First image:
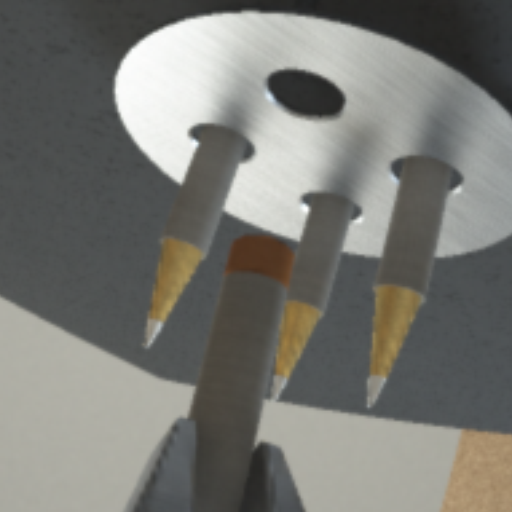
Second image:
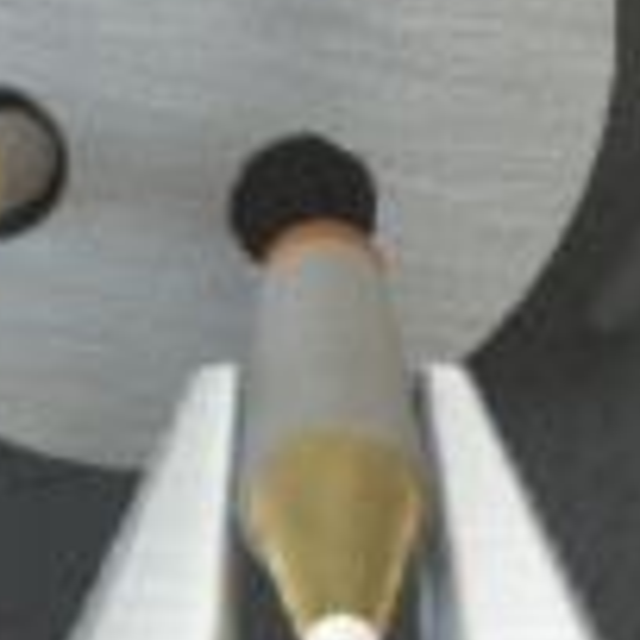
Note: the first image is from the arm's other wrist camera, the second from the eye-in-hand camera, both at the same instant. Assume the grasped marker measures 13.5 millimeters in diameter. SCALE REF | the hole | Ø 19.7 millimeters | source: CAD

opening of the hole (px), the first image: (305, 96)
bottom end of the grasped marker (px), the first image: (263, 247)
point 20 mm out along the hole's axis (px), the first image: (282, 166)
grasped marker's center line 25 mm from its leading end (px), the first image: (238, 359)
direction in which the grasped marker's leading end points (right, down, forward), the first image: [0.23, -0.84, 0.50]
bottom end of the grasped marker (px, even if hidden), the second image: (322, 281)
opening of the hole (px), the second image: (304, 210)
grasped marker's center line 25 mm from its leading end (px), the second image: (326, 349)
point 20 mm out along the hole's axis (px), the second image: (312, 223)
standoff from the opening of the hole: 41.6 mm
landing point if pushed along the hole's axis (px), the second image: (303, 242)
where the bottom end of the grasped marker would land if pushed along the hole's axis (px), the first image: (314, 89)
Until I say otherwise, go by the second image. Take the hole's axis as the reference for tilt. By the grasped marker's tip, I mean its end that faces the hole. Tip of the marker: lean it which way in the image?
Left
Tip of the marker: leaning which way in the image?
Right
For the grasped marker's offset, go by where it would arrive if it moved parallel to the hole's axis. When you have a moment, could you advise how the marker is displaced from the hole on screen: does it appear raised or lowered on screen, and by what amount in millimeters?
Lowered, 4.3 mm
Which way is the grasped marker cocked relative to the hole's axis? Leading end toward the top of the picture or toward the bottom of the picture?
up
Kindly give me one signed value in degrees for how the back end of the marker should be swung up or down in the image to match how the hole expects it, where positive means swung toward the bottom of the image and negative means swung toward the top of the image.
-7.5°
